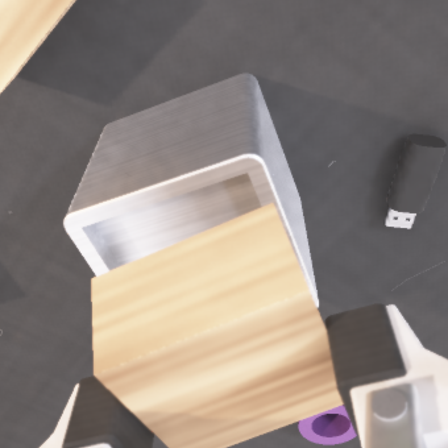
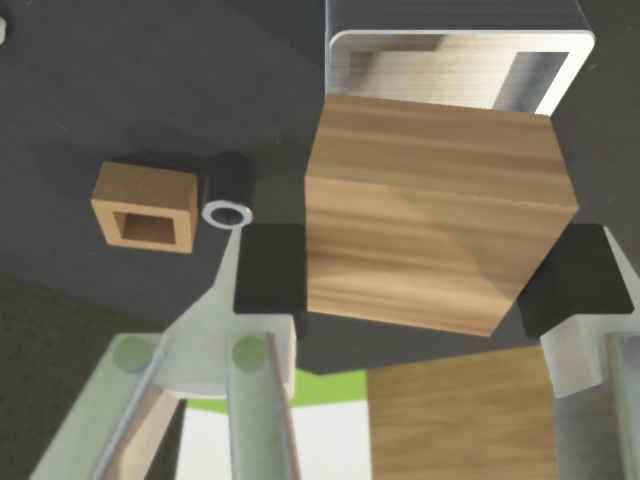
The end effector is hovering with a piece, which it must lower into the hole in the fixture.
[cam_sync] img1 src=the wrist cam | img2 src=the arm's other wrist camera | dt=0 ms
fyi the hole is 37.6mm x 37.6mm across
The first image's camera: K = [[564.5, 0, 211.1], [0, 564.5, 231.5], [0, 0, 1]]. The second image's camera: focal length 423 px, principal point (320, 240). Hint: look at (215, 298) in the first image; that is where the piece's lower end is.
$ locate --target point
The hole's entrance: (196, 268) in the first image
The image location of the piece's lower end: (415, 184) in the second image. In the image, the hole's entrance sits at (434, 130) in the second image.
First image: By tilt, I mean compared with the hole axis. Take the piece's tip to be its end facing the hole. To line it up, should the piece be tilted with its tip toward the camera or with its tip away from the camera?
Tilt it 5.4° with its tip away from the camera.
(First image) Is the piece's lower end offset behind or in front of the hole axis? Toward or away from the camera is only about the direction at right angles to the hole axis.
In front
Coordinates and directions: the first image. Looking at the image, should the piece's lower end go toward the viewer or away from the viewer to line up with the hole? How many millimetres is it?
Away, 3 mm
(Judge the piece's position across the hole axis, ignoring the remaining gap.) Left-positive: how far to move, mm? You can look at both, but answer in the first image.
4 mm
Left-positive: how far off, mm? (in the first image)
-4 mm
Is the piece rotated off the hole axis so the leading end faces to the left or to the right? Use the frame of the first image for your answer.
Left
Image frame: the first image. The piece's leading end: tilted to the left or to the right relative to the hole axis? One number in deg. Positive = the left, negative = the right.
+12.3
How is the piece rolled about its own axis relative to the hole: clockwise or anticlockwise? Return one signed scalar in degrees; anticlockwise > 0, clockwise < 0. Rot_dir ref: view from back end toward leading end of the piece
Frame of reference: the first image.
0.0
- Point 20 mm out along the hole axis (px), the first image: (191, 333)
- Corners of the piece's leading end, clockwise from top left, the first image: (91, 278), (273, 202), (320, 315), (171, 373)
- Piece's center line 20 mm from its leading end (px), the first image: (236, 383)
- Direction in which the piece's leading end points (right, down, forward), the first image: [-0.18, -0.65, 0.74]
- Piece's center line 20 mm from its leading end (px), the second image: (413, 265)
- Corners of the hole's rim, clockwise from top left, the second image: (350, 51), (570, 51), (492, 185), (340, 185)
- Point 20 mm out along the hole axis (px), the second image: (449, 210)
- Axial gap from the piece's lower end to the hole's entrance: 13 mm
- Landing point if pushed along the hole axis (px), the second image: (408, 134)
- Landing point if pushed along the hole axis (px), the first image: (217, 258)
